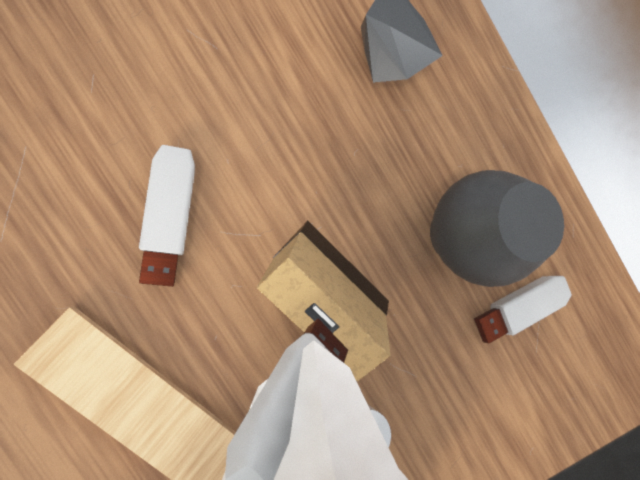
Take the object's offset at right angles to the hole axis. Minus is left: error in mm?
2.7 mm
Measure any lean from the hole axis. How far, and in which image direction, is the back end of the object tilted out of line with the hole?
8° to the left
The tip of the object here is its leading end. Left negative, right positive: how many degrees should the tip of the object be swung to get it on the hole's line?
-8°
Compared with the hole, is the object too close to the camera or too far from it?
Too close
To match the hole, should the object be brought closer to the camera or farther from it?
Farther
